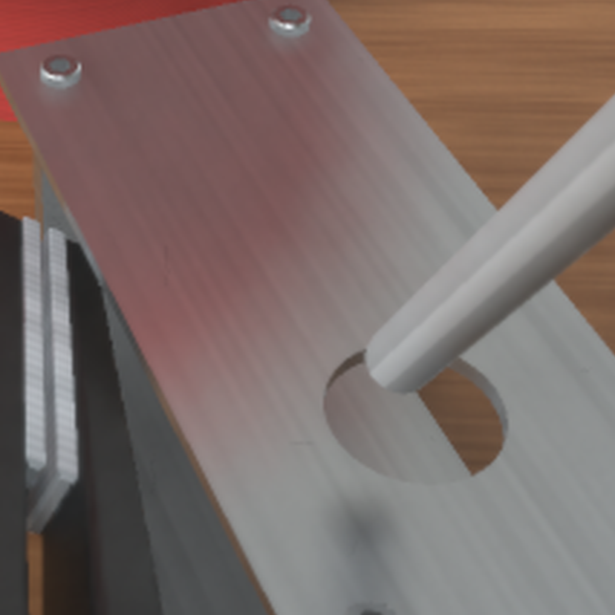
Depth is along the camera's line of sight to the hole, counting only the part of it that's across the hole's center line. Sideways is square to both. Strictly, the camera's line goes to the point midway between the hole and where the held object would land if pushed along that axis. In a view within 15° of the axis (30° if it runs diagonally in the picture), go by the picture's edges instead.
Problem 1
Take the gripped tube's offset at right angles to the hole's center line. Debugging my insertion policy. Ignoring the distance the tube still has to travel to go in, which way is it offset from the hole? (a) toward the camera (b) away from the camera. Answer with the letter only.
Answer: a
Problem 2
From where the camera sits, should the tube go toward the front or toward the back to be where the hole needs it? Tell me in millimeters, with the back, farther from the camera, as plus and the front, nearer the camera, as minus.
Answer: +4.4 mm
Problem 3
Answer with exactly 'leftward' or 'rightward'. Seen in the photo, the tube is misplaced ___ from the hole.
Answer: leftward
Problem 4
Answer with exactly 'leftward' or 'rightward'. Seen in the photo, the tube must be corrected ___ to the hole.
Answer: rightward
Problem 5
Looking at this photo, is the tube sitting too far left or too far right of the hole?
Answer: It's sitting too far left.
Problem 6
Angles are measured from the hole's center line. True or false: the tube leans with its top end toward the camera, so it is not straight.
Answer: True
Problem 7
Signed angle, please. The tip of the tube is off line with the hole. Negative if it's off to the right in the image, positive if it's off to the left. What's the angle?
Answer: 14°
